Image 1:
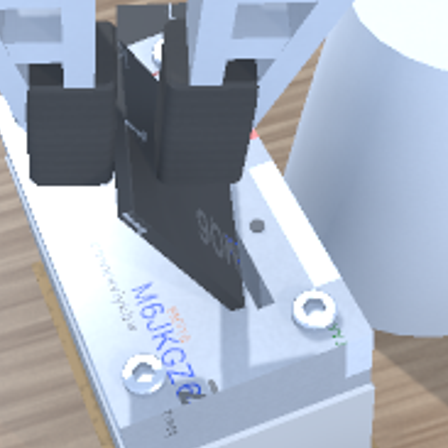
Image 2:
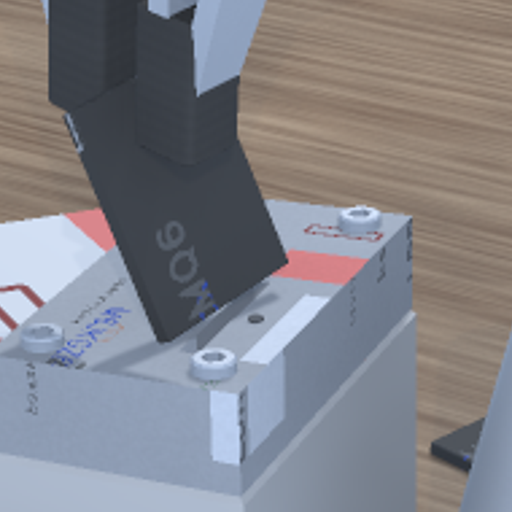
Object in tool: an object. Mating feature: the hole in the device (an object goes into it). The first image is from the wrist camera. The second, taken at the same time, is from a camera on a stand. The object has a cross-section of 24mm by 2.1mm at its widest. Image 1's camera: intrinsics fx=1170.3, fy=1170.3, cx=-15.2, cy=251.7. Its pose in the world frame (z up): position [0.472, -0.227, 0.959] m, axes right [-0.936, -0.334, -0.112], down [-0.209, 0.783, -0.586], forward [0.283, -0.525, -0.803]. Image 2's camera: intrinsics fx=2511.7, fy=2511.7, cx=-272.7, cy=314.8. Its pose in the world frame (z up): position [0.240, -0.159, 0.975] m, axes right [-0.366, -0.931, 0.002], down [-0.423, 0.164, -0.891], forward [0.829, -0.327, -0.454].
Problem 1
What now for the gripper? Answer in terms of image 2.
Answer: Swing the object's rear end 19.8° right and 8.7° to the near side, pivoting on its leading end. Twist it 18.3° counterclockwise, as seen from its rear end. Then slide it straight in.
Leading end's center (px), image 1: (228, 230)
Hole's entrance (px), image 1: (229, 237)
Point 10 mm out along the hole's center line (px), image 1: (225, 194)
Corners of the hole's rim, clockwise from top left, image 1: (188, 176), (204, 170), (275, 302), (257, 309)
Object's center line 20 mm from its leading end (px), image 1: (163, 168)
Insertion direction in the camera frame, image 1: [0.23, 0.54, 0.81]
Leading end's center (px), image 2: (225, 302)
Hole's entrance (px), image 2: (226, 316)
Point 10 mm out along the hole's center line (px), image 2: (224, 244)
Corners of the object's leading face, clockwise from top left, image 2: (158, 344), (278, 264), (289, 263), (169, 342)
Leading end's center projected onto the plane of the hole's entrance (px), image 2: (225, 316)
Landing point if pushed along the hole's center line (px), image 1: (229, 237)
